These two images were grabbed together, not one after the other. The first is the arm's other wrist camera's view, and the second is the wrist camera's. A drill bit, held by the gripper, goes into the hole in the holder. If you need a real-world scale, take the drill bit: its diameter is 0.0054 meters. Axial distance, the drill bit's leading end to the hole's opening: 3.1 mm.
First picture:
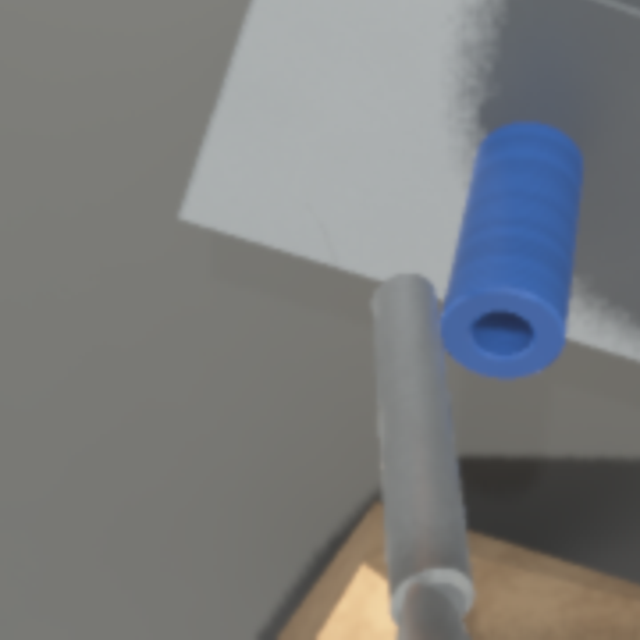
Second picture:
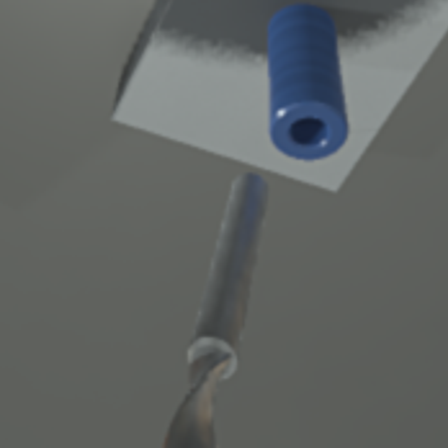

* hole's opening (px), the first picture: (501, 336)
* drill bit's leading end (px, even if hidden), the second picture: (251, 187)
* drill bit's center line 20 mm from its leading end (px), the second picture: (228, 289)
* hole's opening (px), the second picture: (309, 133)
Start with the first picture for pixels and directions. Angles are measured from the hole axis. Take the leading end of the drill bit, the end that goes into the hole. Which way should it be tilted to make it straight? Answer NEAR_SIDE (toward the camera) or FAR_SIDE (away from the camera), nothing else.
NEAR_SIDE
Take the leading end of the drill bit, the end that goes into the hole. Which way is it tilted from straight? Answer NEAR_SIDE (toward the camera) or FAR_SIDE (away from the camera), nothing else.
FAR_SIDE
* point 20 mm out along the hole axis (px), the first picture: (467, 549)
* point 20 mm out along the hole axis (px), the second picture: (318, 261)
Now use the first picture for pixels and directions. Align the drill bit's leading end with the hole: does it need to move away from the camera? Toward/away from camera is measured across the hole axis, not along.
yes
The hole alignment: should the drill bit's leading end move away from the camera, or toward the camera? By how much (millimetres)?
6.4 mm away
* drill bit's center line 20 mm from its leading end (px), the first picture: (420, 478)
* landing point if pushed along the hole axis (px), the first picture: (411, 268)
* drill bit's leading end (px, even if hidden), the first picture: (404, 295)
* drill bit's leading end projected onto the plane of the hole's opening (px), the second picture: (251, 170)
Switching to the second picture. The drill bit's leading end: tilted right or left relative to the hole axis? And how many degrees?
7 degrees right
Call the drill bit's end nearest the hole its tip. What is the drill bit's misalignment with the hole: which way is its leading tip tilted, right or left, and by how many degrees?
Right, 7 degrees
